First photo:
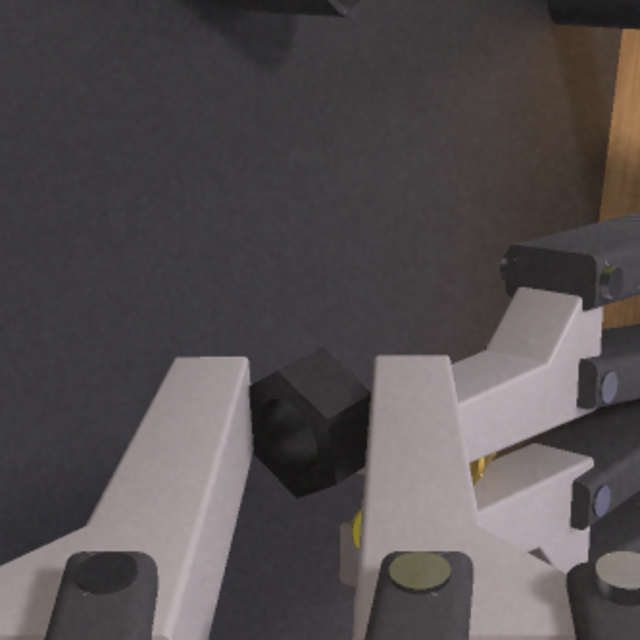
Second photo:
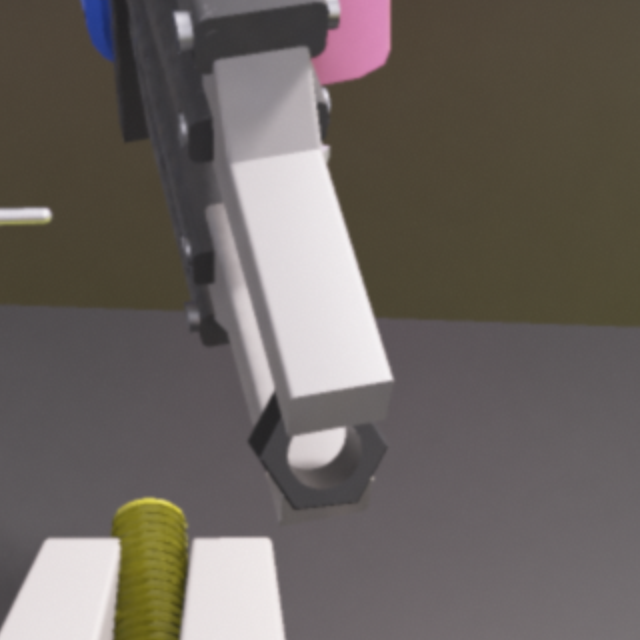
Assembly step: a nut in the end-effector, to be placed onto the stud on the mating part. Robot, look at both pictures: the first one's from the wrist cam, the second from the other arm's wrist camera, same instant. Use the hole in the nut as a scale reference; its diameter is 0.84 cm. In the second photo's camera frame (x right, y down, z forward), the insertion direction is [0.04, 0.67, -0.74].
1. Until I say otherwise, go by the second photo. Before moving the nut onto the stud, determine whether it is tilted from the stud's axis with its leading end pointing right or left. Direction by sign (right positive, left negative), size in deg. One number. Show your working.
Leading end at (325, 453)
10 mm back along its center line: (303, 426)
If it were straight, that would be at (315, 395)
The difference has a component of 14.2 px left
At about 8.59 px/mm, that's 14.2 / 8.59 = 1.7 mm
Its back end leans asin(1.7 / 10) = 10° that way, so its leading end points right
Final answer: 10
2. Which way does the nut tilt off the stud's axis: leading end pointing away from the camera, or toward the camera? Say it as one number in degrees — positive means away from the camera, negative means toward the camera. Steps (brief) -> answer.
Leading end at (325, 453)
10 mm back along its center line: (303, 426)
If it were straight, that would be at (315, 395)
The difference has a component of 24.9 px away from the camera
At about 6.48 px/mm, that's 24.9 / 6.48 = 3.8 mm
Its back end leans asin(3.8 / 10) = 22° that way, so its leading end points toward the camera
Final answer: -22
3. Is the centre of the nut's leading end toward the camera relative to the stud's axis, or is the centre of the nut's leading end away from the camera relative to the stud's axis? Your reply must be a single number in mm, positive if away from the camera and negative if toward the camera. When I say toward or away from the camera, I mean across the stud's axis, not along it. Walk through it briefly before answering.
The second photo: leading end at (325, 453), stud at (148, 524)
The first photo: leading end at (333, 409), stud at (381, 536)
Let g be the gap along the axis, d the offset away from the second photo's camera, and s the offset to the right in the second photo
s ≈ 19.4 mm
In the second photo it looks 7.4 mm out along the axis: 0.71 g - 0.7 d + 0.07 s = 7.4
In the first photo it looks -7.2 mm out along the axis: 0.53 g + 0.45 d - 0.72 s = -7.2
Solving: g = 10.8 mm, d = 2.3 mm
Final answer: 2.3
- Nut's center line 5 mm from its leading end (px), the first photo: (300, 429)
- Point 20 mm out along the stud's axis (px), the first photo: (317, 619)
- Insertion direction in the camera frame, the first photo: [0.33, -0.25, 0.91]
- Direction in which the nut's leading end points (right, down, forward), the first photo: [0.67, -0.34, 0.66]
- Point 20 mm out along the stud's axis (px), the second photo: (146, 399)
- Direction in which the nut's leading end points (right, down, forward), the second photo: [0.17, 0.30, -0.94]
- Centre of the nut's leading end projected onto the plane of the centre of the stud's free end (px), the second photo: (336, 523)
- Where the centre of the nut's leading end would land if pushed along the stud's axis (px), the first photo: (368, 377)
